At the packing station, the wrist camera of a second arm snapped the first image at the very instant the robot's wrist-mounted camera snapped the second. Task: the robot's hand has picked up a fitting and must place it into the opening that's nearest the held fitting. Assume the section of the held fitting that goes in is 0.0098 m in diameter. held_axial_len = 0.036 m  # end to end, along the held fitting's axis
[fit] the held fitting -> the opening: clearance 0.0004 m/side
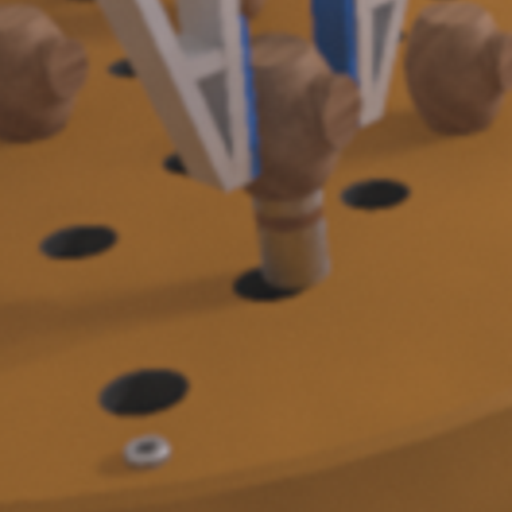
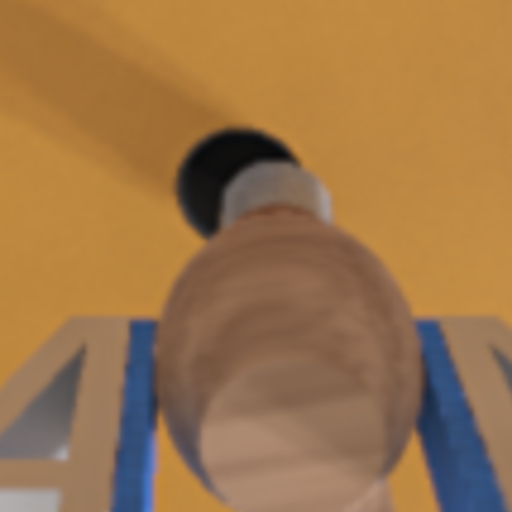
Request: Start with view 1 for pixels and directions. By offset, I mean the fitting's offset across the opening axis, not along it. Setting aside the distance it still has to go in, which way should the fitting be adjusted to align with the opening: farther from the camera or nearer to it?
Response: Nearer
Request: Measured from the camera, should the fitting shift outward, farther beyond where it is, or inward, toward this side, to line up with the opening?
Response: Inward
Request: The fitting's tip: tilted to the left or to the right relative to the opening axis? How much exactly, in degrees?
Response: 0°
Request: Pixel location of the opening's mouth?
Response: x=272, y=282
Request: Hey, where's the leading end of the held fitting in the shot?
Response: x=296, y=273
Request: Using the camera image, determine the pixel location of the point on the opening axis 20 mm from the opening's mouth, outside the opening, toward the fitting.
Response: x=255, y=162
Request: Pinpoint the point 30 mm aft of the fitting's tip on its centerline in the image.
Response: x=273, y=91
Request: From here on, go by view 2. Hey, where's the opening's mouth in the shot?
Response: x=240, y=188
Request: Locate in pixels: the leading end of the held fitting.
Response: x=276, y=211
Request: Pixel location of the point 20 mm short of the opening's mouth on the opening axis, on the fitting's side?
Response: x=243, y=285
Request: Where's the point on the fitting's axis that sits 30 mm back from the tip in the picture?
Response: x=288, y=389
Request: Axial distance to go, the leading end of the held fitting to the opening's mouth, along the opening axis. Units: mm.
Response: 0.6 mm
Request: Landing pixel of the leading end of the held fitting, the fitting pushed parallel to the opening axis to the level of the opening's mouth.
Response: x=276, y=209
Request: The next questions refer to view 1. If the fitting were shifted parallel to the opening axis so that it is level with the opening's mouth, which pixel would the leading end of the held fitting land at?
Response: x=297, y=276
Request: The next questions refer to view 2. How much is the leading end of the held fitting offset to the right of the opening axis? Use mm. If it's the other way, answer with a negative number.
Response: 3.1
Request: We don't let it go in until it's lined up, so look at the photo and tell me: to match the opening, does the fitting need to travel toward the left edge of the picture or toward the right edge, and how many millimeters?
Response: Toward the left edge, 3.1 mm
